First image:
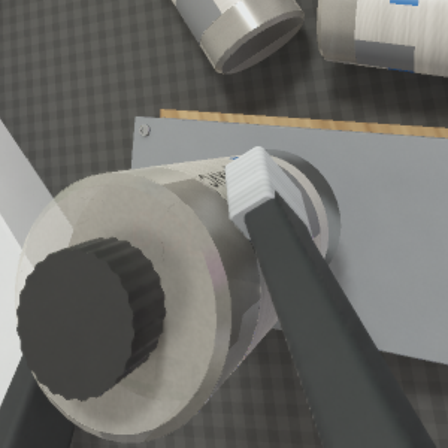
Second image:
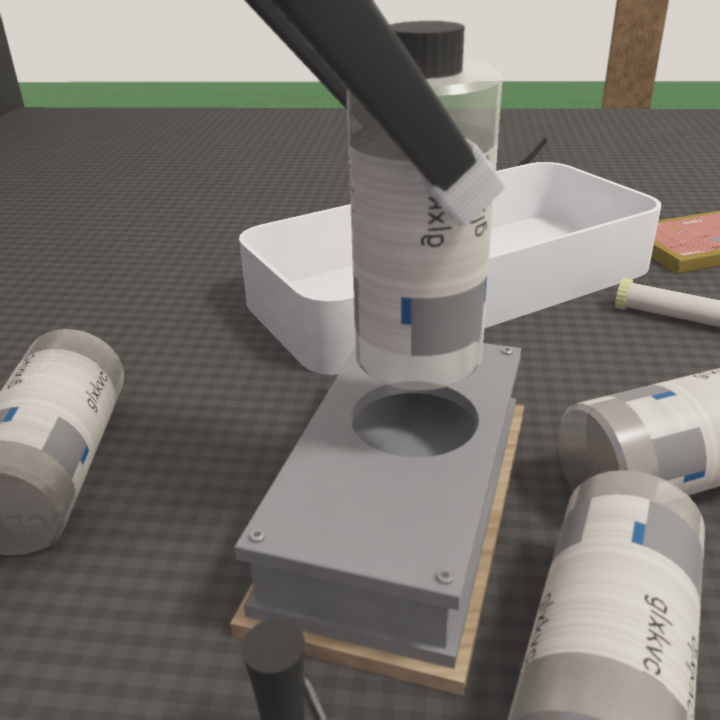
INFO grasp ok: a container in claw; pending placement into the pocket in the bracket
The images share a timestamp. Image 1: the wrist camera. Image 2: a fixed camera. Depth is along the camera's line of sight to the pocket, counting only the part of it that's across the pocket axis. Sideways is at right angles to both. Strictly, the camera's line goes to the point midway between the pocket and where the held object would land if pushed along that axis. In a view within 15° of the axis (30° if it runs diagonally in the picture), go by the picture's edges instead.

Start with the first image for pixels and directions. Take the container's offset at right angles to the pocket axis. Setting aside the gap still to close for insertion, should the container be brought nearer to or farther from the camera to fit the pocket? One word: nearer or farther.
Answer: farther
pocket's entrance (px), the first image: (273, 217)
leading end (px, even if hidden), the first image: (260, 224)
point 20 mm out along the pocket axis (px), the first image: (259, 225)
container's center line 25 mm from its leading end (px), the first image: (236, 237)
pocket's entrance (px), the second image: (414, 416)
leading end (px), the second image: (418, 357)
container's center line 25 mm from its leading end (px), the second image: (419, 296)
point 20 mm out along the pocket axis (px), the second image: (415, 373)
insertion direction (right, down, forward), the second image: [0.03, 0.85, 0.53]
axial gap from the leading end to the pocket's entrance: 29 mm
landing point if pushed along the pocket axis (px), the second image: (417, 421)
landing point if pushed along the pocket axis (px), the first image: (281, 213)
